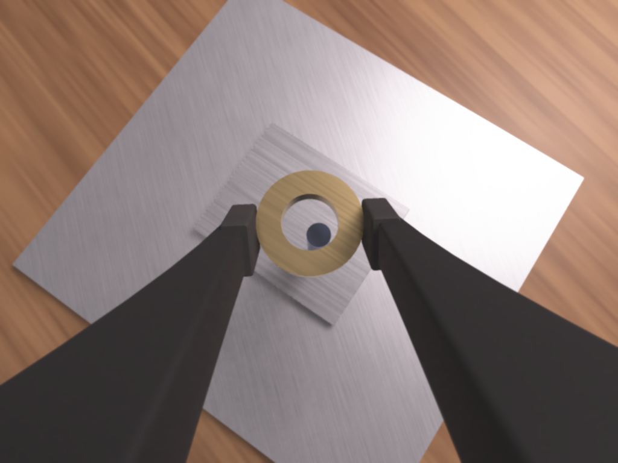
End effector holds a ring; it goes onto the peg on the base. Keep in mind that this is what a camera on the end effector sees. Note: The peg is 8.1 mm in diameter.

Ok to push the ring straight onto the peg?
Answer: Yes. It's lined up and straight, so slide it straight on.
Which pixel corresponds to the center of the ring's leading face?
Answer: [310, 225]
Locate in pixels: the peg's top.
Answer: [318, 234]
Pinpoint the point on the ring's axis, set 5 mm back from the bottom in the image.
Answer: [309, 222]
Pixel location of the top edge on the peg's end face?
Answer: [318, 222]
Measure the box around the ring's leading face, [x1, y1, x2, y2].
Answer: [258, 176, 361, 277]
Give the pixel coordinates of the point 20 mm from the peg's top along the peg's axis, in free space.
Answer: [319, 221]
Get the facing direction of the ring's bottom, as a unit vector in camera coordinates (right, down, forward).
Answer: [0.01, 0.19, 0.98]
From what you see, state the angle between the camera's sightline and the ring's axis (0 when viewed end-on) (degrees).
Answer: 12
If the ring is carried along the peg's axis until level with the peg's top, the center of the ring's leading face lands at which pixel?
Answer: [310, 231]
